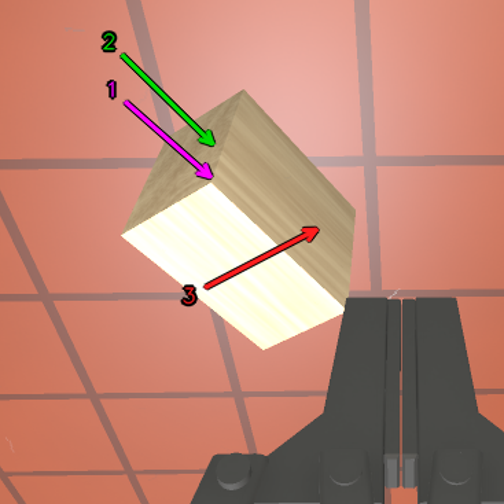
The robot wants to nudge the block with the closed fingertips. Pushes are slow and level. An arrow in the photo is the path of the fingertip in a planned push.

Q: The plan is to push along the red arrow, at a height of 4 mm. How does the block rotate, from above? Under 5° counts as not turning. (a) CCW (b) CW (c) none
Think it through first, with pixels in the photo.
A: The push goes from (206, 286) to (316, 229).
In the photo, it goes mostly right.
The center of mass is at (253, 221). Projected to the push's height, it's at (262, 185).
The push's line passes below the center of mass.
Pushing right, below the center of mass, turns it counterclockwise.
Answer: a
